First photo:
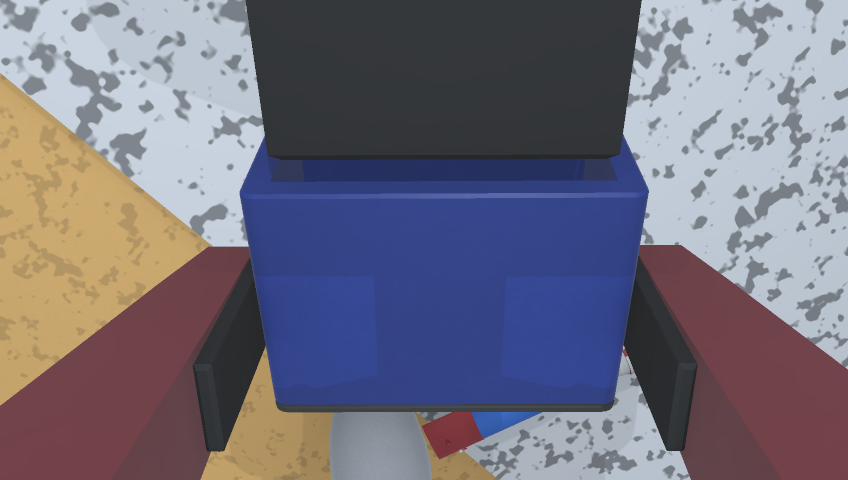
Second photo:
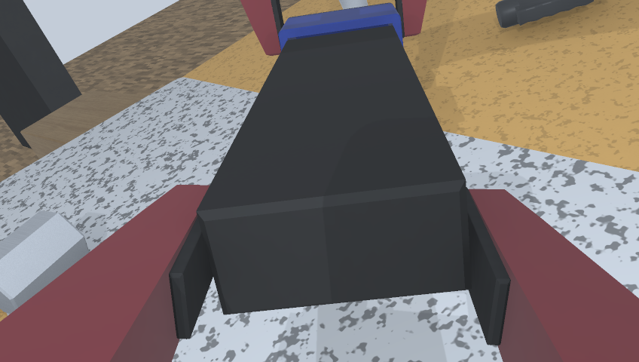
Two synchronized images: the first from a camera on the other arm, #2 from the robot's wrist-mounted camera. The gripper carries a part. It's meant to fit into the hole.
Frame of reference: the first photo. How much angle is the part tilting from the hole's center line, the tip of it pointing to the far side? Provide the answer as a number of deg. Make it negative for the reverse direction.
0
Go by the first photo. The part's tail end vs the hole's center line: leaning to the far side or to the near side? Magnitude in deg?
0 degrees
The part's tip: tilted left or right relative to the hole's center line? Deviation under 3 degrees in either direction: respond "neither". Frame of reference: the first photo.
neither
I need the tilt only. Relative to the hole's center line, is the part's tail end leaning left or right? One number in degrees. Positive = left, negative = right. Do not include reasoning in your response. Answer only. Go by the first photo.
0
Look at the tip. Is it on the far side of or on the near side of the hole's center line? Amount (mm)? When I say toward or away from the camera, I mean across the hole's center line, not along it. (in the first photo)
0 mm
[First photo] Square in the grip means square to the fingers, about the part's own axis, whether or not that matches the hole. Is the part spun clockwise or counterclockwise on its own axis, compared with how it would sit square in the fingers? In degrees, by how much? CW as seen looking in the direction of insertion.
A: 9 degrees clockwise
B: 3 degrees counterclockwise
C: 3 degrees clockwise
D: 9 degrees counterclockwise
D
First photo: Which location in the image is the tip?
(443, 128)
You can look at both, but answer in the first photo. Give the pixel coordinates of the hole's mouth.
(443, 144)
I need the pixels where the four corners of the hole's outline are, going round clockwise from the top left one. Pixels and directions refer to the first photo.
(296, 113), (590, 111), (618, 180), (269, 181)
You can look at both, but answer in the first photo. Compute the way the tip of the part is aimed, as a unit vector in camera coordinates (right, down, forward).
[0.01, 0.84, 0.55]
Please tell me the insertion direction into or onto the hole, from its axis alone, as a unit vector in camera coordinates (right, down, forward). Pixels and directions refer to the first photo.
[0.01, 0.84, 0.55]
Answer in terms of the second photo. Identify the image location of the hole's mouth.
(342, 56)
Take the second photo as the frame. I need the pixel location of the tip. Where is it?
(343, 57)
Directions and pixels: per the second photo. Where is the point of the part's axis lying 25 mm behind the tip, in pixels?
(342, 72)
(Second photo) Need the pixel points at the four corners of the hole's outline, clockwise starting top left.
(287, 38), (392, 23), (397, 73), (295, 87)
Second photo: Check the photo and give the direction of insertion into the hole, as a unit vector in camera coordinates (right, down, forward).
[0.03, -0.40, 0.92]
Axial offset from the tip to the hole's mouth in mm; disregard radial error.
2 mm
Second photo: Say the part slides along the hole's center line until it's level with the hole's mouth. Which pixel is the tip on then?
(343, 56)
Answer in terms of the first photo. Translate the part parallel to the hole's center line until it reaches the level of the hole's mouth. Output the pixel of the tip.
(443, 143)
